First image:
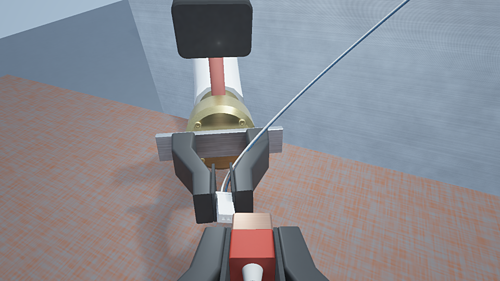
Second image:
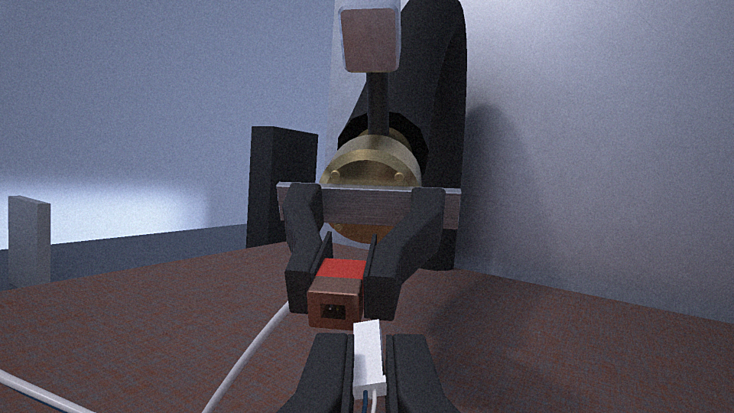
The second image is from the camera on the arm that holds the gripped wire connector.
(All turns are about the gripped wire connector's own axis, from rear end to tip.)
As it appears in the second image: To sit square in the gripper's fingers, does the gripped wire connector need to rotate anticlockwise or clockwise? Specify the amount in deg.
Clockwise, 11°
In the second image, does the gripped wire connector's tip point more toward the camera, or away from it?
Away
